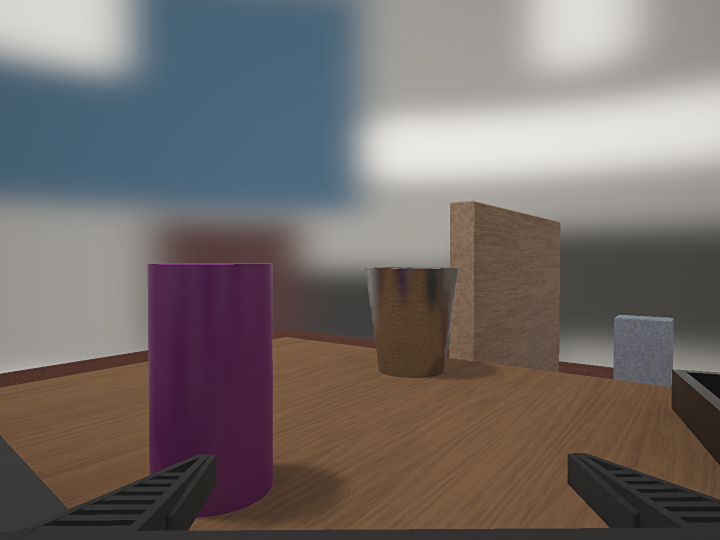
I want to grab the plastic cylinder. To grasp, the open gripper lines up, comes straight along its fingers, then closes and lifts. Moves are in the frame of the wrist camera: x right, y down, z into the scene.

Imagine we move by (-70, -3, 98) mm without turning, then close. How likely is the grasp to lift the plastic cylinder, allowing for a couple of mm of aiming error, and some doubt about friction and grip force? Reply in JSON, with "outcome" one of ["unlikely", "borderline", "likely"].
{"outcome": "borderline"}
